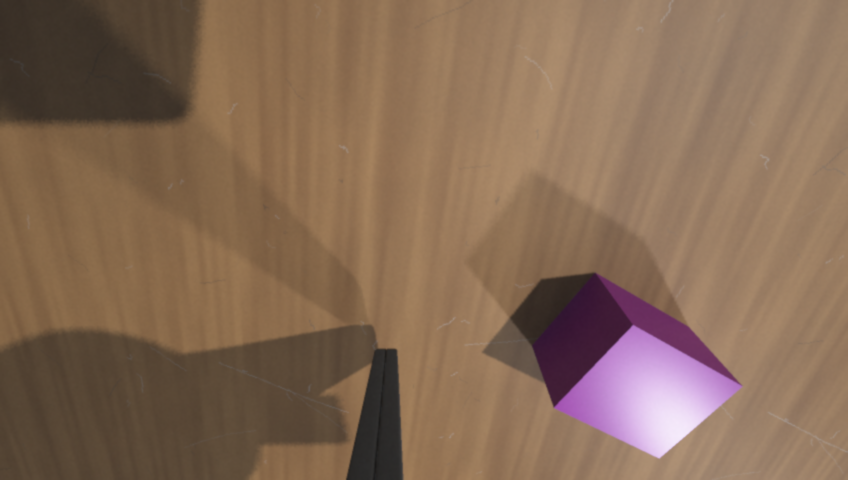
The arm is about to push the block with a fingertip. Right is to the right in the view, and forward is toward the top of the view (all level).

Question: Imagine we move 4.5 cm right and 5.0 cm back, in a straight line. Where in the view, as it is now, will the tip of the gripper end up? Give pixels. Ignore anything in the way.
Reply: (527, 478)

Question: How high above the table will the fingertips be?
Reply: 1.0 cm

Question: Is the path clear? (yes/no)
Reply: yes
